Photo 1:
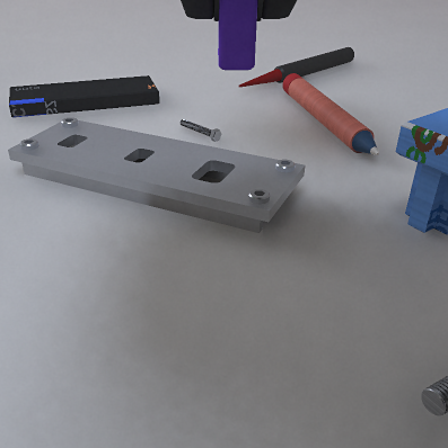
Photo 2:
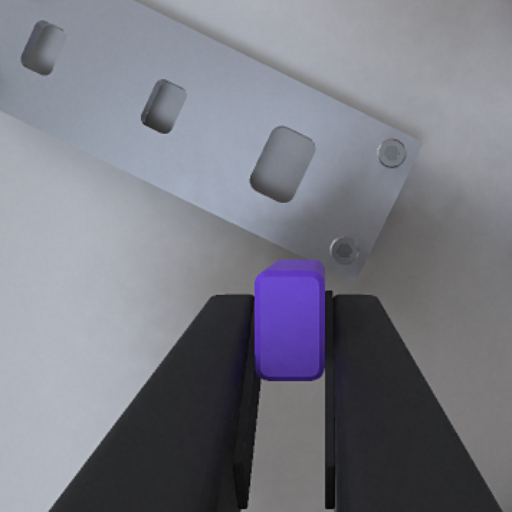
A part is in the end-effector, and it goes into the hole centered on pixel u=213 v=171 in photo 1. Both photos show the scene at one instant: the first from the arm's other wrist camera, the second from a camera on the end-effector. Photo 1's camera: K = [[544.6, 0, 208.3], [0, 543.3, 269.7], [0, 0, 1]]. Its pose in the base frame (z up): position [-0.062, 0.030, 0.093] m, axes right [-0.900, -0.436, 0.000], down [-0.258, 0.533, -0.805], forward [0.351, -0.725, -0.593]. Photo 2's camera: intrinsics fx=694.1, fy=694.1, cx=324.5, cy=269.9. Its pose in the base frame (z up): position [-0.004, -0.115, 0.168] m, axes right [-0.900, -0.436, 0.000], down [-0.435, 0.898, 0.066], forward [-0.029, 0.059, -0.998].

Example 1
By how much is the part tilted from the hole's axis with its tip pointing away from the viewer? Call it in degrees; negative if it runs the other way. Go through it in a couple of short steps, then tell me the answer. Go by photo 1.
If it were straight, the part would be seen about 75° from end-on
It's seen about 75° from end-on
Its tail end leans 75 - 75 = 0°
Answer: 0
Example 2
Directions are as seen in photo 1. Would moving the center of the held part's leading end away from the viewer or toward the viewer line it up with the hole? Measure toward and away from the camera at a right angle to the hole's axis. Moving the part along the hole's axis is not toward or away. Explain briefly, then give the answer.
Tip at [235, 62], hole at [213, 171]
Gap along the axis ≈ 43.1 mm
Pushed straight in, it lands at [231, 210]
Its miss has a component of 38.5 px toward the viewer
Scale that way ≈ 1.47 px/mm
Offset = 38.5 / 1.47 = 26.2 mm
Answer: away
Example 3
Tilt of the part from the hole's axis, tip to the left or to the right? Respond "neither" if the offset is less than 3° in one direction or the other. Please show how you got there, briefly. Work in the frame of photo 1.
Tip at [235, 62]
10 mm back along its center line: [236, 20]
If it were straight, that would be at [236, 20]
The difference has a component of 0.0 px to the left
At about 4.12 px/mm, that's 0.0 / 4.12 = 0.0 mm
Its tail end leans asin(0.0 / 10) = 0° that way
Answer: neither
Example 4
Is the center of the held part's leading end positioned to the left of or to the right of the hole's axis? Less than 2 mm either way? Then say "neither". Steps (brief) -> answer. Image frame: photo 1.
Tip at [235, 62], hole at [213, 171]
Gap along the axis ≈ 43.1 mm
Pushed straight in, it lands at [231, 210]
Its miss has a component of 18.2 px to the right
Scale that way ≈ 3.12 px/mm
Offset = 18.2 / 3.12 = 5.8 mm
Answer: right
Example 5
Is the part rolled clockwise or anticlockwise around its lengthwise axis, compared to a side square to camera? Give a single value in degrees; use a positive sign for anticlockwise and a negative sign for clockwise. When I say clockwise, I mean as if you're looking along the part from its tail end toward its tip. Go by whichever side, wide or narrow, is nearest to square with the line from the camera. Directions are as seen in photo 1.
3
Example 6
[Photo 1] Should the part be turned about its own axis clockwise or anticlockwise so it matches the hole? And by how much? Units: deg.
26° clockwise
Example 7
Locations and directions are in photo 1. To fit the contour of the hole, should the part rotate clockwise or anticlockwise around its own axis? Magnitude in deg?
26° clockwise
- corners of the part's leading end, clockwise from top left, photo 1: [220, 56], [248, 56], [251, 70], [221, 70]
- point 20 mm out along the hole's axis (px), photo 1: [214, 113]
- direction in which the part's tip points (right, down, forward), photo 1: [0.00, 0.81, 0.59]
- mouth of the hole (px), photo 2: [282, 164]
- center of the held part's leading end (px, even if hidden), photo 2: [298, 301]
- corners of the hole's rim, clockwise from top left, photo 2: [276, 121], [319, 142], [288, 207], [245, 186]
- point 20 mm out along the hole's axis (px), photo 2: [276, 155]
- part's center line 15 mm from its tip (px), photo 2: [294, 313]
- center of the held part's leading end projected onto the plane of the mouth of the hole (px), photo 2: [305, 280]
